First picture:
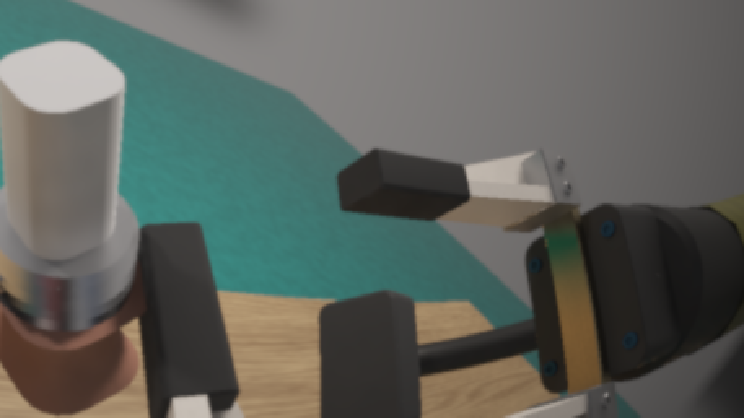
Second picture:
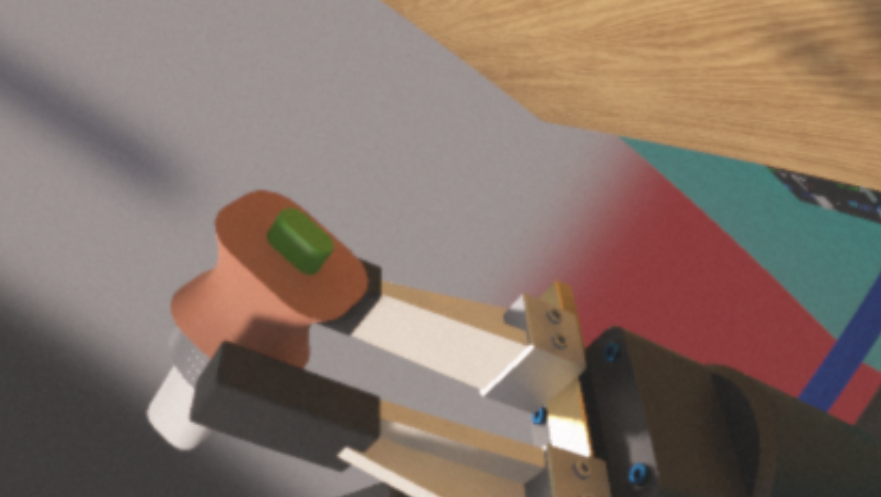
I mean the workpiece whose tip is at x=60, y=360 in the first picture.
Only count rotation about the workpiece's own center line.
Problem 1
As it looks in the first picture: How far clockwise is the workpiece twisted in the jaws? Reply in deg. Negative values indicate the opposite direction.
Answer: -31
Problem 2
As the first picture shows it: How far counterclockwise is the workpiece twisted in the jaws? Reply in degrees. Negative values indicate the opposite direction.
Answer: 31
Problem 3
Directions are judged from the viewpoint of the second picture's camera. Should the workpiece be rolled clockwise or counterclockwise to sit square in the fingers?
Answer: counterclockwise
